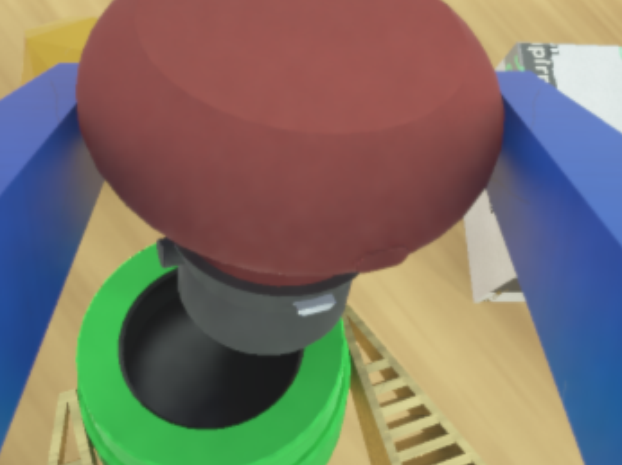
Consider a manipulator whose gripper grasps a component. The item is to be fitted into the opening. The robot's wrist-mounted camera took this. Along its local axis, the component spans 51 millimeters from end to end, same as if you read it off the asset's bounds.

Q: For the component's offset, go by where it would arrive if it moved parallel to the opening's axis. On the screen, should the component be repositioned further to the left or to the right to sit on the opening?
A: It should be repositioned further to the left.
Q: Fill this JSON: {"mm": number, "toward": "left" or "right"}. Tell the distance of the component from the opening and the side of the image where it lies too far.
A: {"mm": 9, "toward": "right"}
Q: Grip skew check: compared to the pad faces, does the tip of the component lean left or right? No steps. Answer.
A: Left
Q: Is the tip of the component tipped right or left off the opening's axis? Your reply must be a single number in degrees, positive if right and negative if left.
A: -7
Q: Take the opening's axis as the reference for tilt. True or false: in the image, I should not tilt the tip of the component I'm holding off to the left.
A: True
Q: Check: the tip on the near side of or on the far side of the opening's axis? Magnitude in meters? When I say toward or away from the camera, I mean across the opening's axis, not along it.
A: Far side, 0.006 m
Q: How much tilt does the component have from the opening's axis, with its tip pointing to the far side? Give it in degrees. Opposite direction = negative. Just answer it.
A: -9
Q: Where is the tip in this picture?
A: (263, 287)
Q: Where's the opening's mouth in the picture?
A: (212, 339)
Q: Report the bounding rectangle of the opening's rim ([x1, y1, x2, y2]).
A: [122, 263, 300, 425]
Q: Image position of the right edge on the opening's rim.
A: (300, 331)
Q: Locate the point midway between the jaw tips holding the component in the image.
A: (296, 106)
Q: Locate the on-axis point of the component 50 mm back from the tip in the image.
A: (304, 27)
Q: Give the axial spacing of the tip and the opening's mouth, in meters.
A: 0.006 m
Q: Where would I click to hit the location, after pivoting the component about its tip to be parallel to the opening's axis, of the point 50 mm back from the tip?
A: (259, 70)
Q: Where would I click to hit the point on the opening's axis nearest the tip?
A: (210, 323)
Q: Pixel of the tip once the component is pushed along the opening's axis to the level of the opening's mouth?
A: (263, 304)
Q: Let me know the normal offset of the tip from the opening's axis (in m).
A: 0.010 m
